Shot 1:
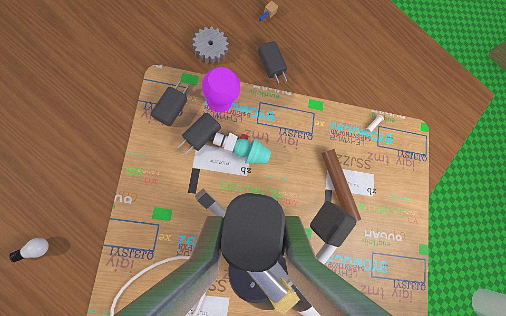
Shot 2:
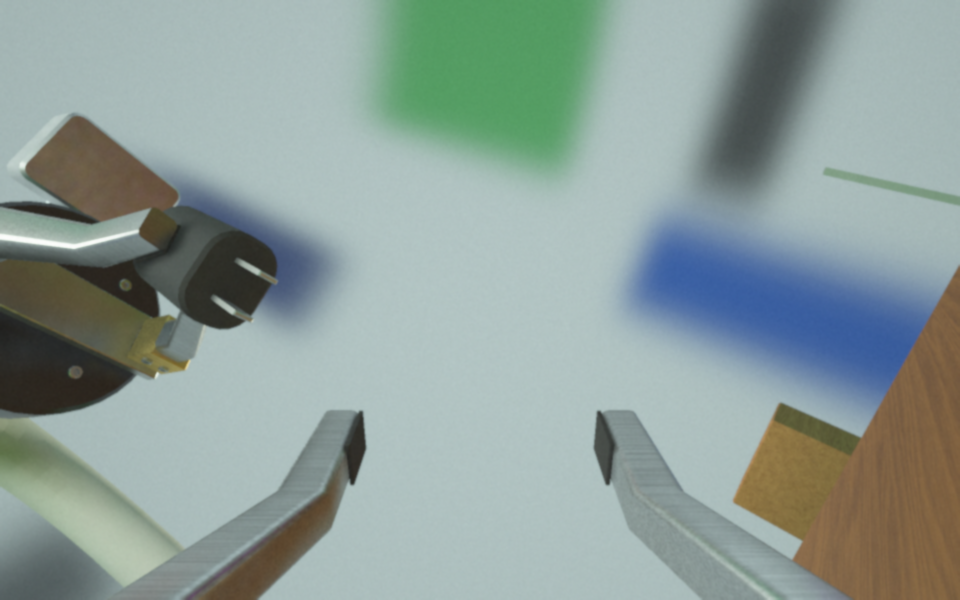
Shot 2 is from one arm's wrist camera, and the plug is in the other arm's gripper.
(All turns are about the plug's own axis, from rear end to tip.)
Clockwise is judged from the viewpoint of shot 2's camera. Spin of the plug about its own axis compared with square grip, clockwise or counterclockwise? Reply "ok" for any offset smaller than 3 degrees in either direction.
counterclockwise
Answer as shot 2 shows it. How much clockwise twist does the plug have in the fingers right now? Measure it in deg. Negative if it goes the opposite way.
-7.7
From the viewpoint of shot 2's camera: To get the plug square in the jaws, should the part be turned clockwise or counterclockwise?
clockwise
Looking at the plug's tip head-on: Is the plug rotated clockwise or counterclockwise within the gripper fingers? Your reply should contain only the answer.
counterclockwise
